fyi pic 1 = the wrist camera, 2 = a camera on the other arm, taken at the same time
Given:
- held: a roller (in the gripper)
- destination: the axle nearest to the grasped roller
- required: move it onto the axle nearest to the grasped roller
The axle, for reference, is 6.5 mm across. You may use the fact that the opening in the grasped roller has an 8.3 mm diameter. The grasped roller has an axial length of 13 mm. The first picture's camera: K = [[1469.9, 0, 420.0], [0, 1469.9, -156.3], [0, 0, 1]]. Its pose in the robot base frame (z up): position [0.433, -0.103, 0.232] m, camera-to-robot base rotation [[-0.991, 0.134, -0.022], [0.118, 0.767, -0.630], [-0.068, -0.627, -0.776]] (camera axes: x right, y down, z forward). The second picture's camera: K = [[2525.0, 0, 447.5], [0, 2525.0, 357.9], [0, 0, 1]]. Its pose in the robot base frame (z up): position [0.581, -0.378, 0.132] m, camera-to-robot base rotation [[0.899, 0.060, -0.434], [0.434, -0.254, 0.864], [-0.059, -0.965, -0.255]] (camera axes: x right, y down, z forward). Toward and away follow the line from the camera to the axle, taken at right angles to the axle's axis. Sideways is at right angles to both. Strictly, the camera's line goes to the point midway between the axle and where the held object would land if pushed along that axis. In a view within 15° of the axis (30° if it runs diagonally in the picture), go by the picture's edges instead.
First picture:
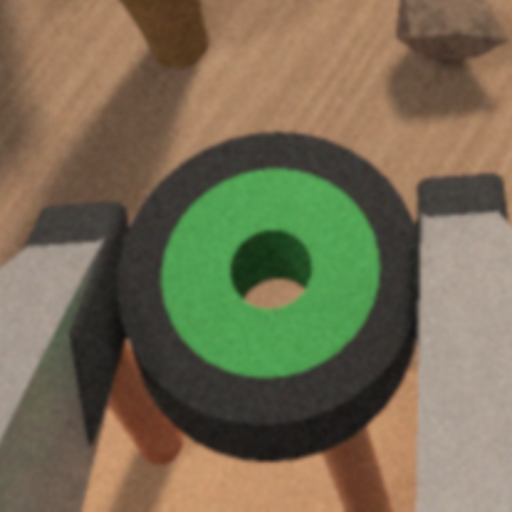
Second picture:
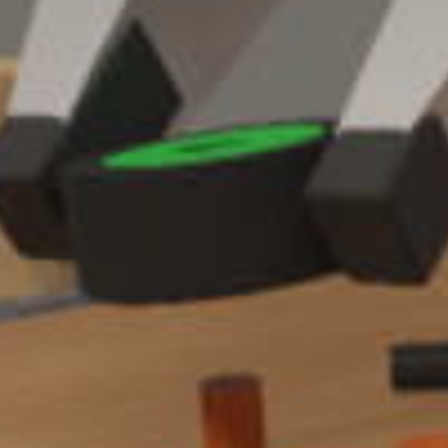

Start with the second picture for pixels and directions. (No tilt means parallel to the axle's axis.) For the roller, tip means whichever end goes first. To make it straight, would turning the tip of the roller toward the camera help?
No
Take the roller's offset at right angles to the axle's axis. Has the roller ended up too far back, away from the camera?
No
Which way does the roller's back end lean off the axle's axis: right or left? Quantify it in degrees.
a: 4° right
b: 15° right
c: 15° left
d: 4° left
d
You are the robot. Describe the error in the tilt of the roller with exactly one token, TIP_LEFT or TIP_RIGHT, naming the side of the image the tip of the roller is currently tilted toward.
TIP_RIGHT
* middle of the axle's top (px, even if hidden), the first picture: [323, 377]
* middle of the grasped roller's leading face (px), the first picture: [277, 316]
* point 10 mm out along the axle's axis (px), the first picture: [312, 346]
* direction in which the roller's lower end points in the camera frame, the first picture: [-0.03, 0.63, 0.78]
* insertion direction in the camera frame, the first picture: [0.07, 0.63, 0.78]
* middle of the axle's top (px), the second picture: [230, 382]
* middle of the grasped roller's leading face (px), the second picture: [234, 272]
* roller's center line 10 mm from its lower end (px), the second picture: [218, 174]
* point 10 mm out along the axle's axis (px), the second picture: [222, 287]
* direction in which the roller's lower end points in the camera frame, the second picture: [0.14, 0.97, 0.20]
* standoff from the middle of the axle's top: 12.4 mm
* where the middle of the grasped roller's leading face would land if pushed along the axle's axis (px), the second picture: [244, 391]
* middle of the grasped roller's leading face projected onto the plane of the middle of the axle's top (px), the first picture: [292, 357]
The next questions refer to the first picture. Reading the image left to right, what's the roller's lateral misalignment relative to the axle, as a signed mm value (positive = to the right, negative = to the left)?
-2.4 mm
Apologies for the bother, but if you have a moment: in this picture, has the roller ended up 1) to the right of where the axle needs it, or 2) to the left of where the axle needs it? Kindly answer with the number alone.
2
